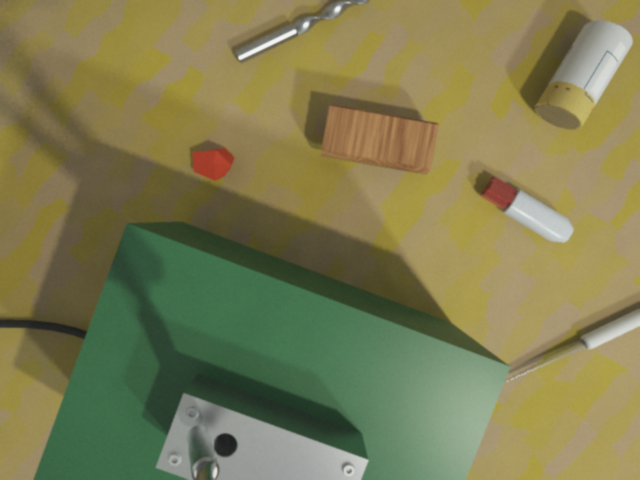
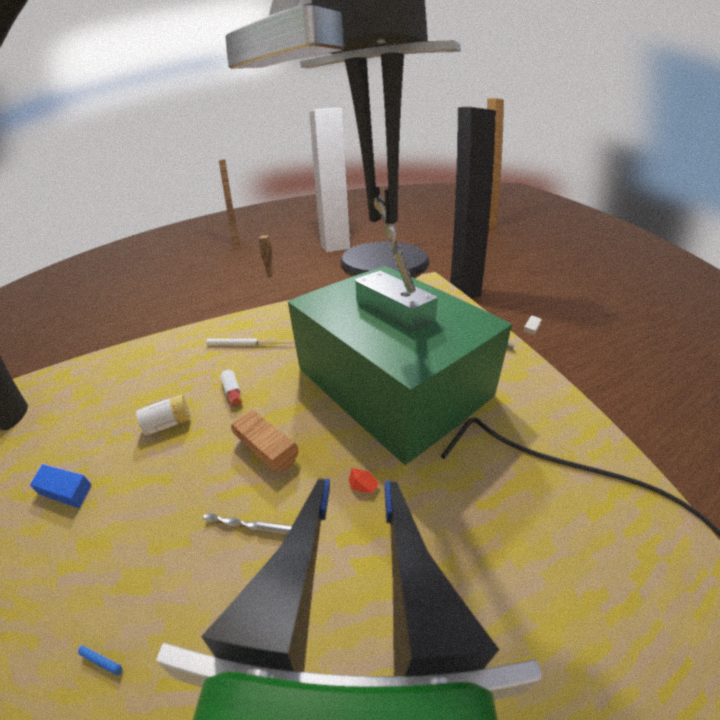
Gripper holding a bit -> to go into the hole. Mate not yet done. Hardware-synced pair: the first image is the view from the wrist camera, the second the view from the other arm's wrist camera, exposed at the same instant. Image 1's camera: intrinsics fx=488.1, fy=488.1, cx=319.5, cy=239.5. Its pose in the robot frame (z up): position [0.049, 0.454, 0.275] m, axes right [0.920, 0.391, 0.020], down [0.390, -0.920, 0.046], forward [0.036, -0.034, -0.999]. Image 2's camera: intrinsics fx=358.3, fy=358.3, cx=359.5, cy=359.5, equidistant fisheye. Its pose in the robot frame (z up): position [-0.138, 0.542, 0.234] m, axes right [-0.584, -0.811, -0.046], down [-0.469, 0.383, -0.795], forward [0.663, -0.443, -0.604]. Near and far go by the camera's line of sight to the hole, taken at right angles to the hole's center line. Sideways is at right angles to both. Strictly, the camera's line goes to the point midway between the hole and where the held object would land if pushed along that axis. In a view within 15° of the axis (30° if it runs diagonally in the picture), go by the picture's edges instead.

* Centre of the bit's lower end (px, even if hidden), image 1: (197, 436)
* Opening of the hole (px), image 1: (225, 445)
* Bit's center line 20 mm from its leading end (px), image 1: (201, 454)
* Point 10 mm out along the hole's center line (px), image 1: (219, 459)
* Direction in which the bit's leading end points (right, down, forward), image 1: [-0.30, 0.10, 0.95]
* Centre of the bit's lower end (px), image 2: (411, 291)
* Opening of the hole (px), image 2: (405, 294)
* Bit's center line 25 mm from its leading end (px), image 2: (401, 263)
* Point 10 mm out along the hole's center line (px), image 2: (405, 283)
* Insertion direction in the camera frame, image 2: [0.05, 0.80, 0.60]
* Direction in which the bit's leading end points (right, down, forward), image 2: [0.36, 0.76, 0.55]
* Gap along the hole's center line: 6.9 mm
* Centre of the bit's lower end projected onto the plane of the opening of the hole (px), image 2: (411, 299)
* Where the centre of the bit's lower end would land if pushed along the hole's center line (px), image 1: (202, 427)
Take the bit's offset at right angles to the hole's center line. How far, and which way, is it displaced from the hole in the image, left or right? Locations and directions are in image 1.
10.0 mm left
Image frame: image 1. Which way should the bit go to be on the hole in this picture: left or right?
right
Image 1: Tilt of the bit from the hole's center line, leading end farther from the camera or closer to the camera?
Farther
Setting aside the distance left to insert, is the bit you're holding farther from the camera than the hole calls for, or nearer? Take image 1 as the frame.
Nearer
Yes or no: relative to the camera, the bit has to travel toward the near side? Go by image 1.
No
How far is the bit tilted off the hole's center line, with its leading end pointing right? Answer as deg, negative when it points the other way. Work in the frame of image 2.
18.4
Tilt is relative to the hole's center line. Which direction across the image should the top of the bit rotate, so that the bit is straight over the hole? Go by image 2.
Right
